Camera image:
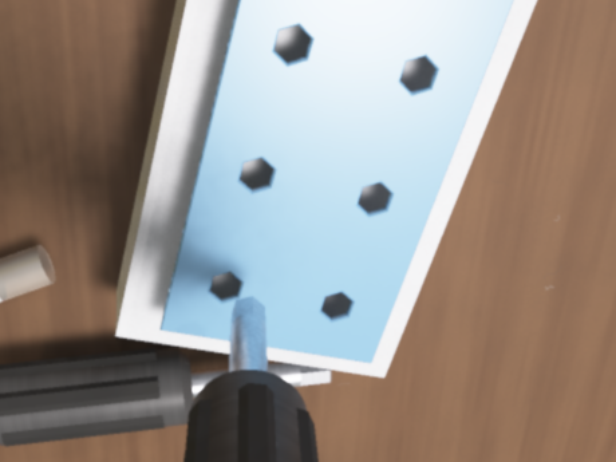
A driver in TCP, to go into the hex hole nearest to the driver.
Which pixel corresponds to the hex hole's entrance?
(225, 287)

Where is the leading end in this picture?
(248, 309)

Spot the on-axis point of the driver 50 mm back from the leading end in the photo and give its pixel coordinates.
(248, 427)

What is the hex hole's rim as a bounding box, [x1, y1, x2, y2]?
[209, 273, 241, 301]

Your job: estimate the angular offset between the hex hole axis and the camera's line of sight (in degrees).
30°

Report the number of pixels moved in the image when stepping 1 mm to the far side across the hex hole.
3.3

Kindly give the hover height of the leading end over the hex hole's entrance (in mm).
13 mm

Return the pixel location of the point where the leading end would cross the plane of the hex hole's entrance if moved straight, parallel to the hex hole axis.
(242, 284)

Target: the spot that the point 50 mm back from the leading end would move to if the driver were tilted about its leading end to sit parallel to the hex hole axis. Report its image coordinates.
(276, 432)

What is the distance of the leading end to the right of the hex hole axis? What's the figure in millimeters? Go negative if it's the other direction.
+4

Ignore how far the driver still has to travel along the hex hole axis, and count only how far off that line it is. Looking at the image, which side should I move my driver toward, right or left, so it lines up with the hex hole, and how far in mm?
Left, 4 mm

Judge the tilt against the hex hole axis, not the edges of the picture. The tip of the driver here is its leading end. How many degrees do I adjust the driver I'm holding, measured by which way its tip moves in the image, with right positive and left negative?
-6°

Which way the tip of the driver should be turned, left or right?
It should be turned to the left.

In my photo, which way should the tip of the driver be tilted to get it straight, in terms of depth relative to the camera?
Toward the camera

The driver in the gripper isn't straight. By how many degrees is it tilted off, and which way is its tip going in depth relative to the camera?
3°, tip away from the camera
